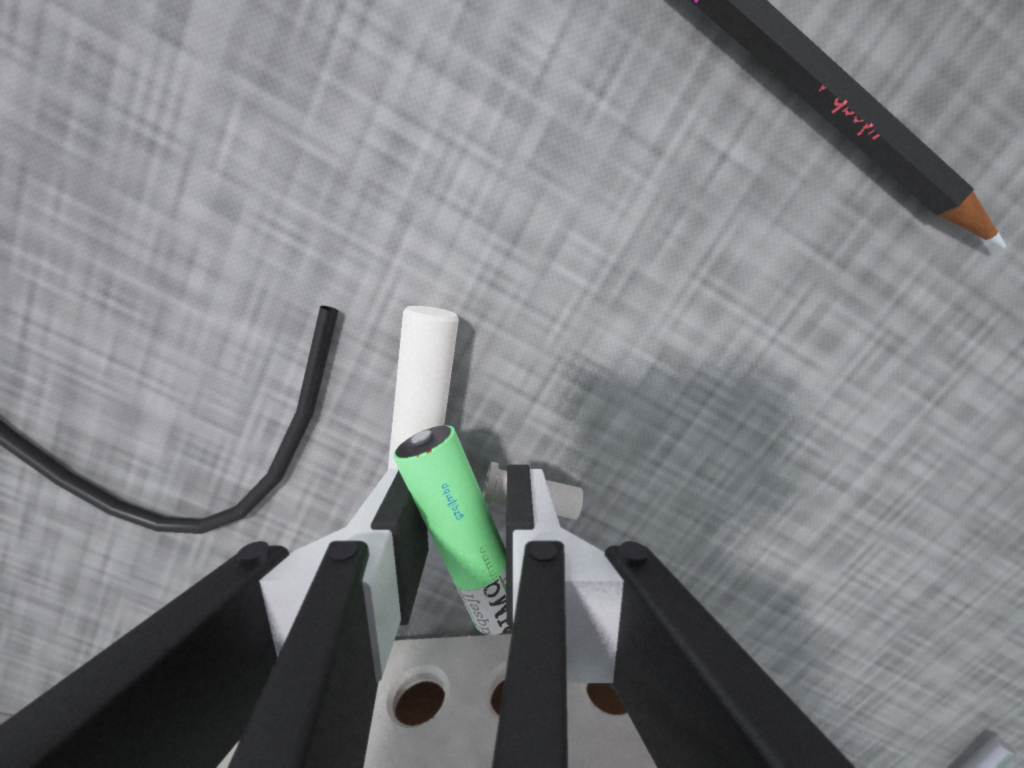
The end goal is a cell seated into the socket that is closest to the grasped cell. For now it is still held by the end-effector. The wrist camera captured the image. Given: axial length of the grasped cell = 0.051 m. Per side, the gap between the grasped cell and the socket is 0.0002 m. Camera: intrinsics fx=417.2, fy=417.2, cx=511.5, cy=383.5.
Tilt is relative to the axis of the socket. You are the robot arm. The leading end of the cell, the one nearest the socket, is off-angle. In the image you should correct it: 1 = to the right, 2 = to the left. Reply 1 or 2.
2
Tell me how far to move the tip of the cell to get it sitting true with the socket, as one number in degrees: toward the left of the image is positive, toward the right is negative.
14.9°
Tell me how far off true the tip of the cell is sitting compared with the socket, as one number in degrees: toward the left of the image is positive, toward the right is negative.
-14.9°
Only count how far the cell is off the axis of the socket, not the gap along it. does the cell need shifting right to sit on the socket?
yes
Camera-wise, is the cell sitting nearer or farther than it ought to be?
nearer
